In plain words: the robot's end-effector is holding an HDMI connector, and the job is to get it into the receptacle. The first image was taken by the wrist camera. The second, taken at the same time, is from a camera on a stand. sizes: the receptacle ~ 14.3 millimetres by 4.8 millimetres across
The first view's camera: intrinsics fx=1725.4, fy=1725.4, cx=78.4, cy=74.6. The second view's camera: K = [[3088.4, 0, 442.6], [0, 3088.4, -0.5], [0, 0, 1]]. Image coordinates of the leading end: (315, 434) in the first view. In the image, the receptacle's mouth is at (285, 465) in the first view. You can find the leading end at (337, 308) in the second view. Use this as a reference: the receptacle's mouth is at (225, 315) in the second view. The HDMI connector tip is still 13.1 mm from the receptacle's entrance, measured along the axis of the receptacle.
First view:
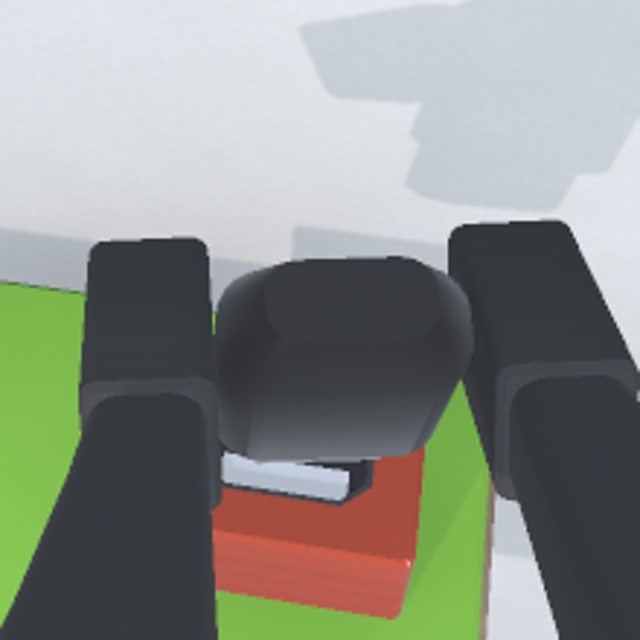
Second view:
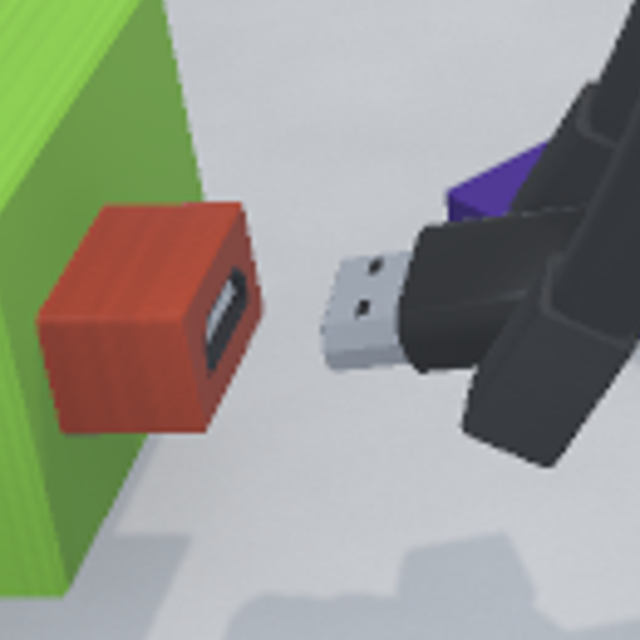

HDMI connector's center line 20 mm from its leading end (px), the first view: (334, 363)
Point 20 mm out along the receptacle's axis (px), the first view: (292, 371)
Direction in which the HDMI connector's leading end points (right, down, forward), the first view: [0.06, 0.44, 0.90]
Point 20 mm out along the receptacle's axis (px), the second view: (411, 312)
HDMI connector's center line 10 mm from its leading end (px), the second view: (429, 297)
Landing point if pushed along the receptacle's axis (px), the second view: (215, 309)
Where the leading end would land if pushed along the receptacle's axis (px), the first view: (309, 492)
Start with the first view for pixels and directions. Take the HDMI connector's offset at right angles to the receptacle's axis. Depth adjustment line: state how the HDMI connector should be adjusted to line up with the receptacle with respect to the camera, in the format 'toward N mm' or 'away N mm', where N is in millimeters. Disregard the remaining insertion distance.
away 2 mm
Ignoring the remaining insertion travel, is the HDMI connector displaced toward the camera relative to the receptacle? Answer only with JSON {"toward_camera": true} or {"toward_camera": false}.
{"toward_camera": true}
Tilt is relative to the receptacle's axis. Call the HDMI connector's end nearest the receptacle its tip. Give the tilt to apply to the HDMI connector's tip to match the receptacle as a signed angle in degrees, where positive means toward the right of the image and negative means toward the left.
+2.2°
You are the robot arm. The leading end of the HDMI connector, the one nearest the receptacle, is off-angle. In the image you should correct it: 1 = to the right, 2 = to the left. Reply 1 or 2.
1
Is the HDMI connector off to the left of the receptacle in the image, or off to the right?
It's off to the right.
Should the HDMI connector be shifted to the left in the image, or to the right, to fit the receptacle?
It should be shifted to the left.
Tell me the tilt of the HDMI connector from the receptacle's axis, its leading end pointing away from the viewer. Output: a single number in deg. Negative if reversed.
+7.6
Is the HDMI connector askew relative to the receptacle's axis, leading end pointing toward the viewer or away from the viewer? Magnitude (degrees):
7.6° away
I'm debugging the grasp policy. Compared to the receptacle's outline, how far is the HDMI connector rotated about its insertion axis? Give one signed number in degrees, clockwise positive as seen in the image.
-11.4°
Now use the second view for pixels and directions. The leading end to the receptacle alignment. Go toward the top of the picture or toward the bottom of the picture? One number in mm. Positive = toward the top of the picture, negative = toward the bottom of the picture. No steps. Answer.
-1
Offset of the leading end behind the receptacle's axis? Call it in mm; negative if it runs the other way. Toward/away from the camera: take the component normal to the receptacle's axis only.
-3
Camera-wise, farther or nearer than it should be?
Nearer
